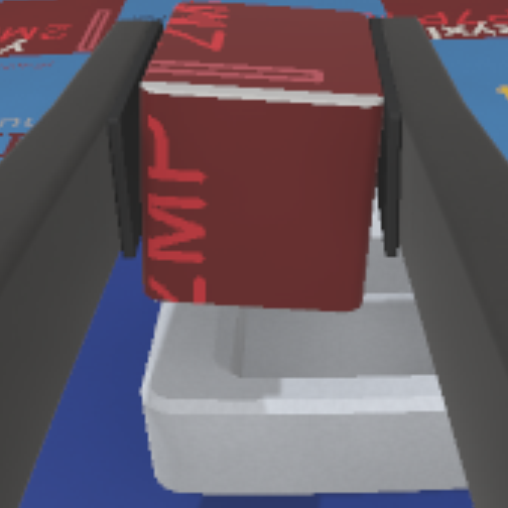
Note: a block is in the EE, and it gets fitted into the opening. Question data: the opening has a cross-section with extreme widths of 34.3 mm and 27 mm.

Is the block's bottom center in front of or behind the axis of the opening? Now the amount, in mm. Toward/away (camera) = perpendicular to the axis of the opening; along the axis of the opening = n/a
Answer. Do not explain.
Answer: 1 mm in front
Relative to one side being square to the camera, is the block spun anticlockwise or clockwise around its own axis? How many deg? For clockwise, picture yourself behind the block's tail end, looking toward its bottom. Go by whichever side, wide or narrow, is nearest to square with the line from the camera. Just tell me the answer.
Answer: 1 degree clockwise
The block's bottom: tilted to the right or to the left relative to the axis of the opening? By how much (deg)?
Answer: 5 degrees left
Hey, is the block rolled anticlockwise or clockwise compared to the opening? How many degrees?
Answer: 1 degree anticlockwise
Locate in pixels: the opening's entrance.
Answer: (337,289)
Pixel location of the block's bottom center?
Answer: (257,236)
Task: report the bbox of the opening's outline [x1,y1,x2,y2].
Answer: [227, 224, 452, 368]
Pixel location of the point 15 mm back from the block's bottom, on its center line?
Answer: (263,130)
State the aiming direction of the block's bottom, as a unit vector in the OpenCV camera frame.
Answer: [-0.09, 0.92, 0.38]
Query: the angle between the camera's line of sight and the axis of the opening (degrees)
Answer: 57
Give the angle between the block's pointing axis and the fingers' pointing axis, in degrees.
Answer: 91
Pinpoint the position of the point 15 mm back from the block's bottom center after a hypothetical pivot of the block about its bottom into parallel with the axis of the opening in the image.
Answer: (251,130)
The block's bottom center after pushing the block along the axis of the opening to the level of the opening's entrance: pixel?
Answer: (261,295)
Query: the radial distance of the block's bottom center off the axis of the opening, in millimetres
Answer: 10
